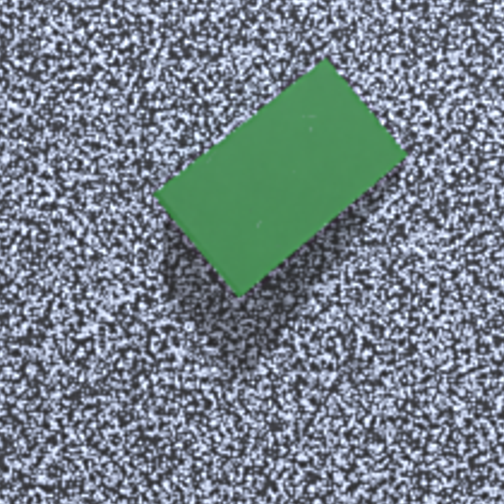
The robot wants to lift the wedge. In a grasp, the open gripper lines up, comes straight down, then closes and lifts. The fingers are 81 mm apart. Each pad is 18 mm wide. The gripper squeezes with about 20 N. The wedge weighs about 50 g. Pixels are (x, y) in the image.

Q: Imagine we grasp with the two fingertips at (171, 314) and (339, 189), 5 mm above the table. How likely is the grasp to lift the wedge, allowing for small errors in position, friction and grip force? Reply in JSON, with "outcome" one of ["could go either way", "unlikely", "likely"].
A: {"outcome": "unlikely"}
